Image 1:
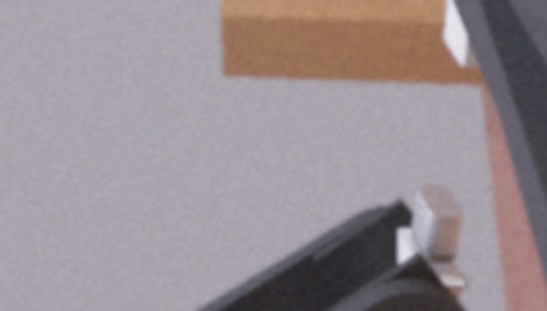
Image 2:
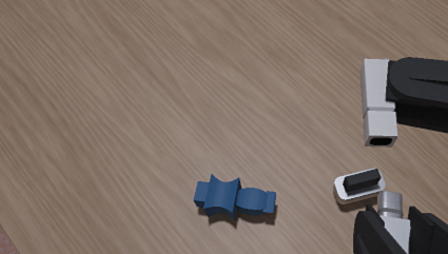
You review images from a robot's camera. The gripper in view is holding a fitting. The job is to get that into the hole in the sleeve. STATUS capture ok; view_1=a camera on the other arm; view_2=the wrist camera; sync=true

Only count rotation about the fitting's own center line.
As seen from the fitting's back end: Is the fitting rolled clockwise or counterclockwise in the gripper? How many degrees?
clockwise, 6°

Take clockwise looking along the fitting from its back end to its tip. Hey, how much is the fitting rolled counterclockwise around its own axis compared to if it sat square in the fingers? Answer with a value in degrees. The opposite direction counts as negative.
-6

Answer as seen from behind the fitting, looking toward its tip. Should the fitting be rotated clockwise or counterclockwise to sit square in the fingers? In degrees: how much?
counterclockwise, 6°

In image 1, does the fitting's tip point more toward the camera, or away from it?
toward
